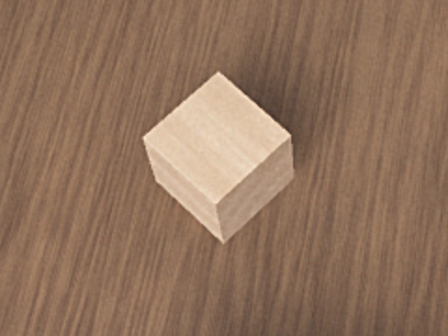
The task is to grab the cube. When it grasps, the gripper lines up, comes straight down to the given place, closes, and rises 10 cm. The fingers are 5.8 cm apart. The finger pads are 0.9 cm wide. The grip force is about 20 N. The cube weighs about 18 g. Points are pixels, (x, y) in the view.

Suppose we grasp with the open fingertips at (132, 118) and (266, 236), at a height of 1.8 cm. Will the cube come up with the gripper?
Yes.
